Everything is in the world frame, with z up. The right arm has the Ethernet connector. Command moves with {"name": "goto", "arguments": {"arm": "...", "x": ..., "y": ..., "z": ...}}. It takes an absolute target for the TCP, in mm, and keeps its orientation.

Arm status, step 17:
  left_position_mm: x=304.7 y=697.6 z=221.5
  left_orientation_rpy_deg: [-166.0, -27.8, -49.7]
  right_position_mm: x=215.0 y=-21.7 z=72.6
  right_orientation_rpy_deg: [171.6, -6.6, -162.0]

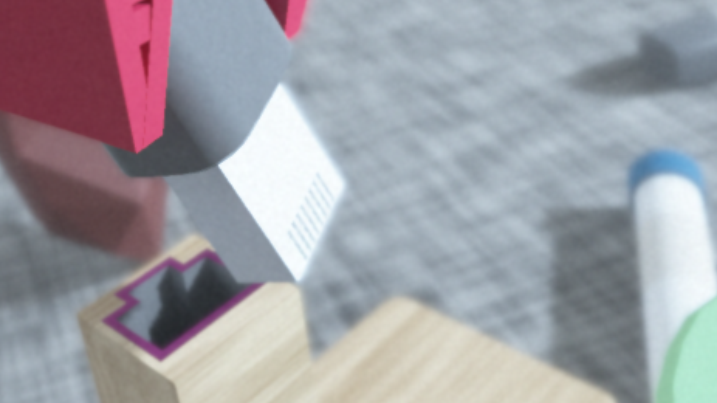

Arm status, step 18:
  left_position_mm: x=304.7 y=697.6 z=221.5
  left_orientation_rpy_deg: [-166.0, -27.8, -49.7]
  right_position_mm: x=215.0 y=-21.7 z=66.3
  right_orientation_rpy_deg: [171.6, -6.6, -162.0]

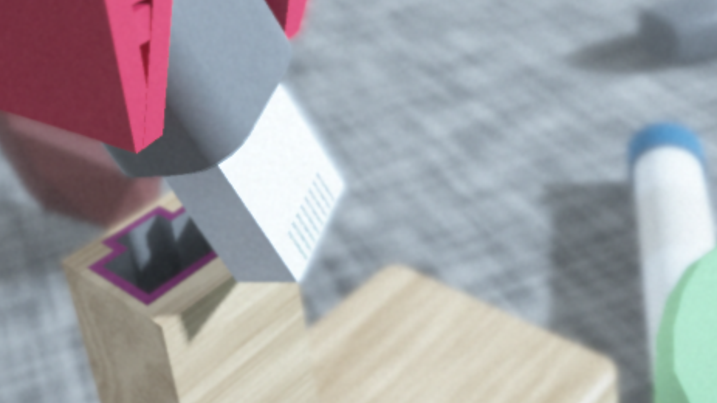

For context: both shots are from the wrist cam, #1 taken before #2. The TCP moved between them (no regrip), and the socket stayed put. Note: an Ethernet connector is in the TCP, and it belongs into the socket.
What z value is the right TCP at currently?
66.3 mm
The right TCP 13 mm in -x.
{"name": "goto", "arguments": {"arm": "right", "x": 202.0, "y": -21.7, "z": 66.3}}
